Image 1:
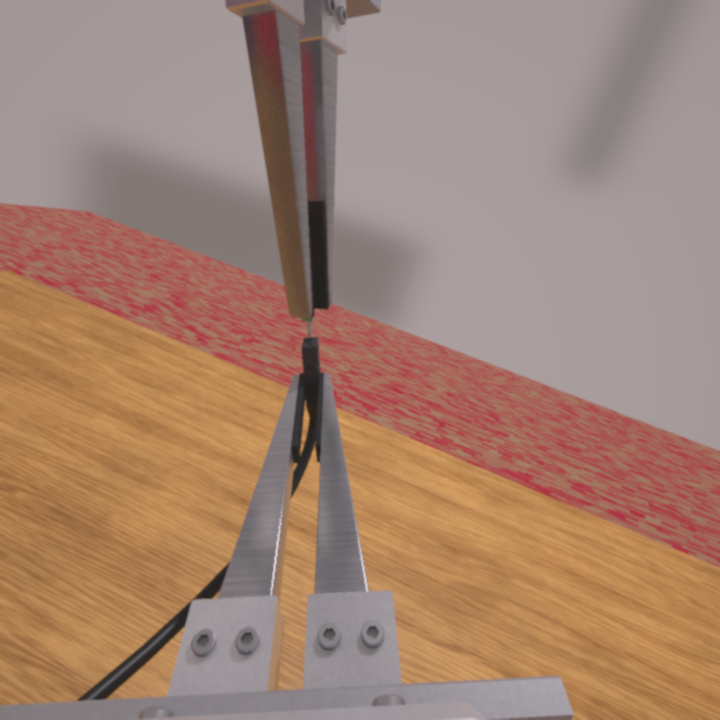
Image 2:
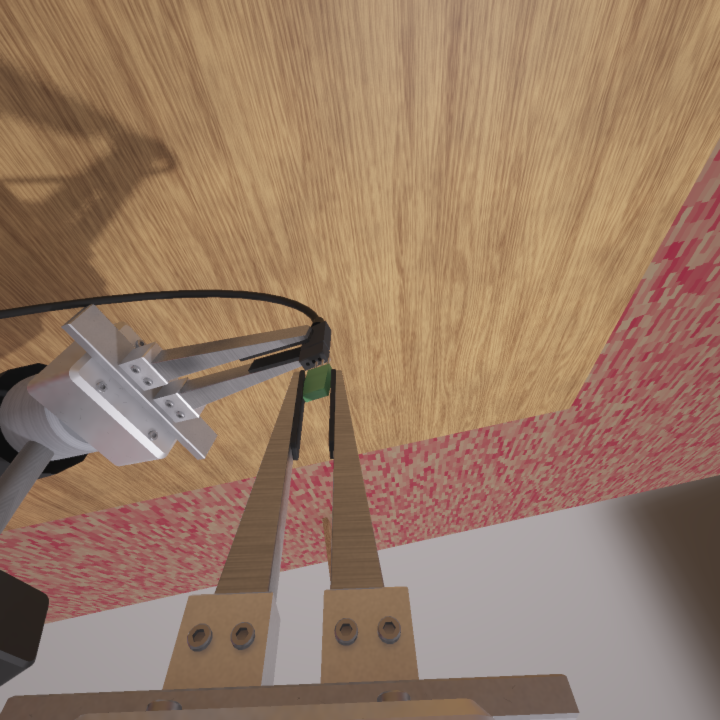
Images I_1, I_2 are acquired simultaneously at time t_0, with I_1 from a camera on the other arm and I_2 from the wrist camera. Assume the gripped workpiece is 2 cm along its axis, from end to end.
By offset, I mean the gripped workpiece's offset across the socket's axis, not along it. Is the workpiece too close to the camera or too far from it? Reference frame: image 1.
Too far
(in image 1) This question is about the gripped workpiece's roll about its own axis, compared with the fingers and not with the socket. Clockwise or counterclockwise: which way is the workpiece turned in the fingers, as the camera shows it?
counterclockwise
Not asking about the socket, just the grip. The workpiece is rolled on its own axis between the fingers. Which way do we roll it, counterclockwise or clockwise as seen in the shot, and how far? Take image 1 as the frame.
Clockwise, 23°
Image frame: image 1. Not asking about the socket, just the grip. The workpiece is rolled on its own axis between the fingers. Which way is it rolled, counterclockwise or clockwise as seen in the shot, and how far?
Counterclockwise, 23°
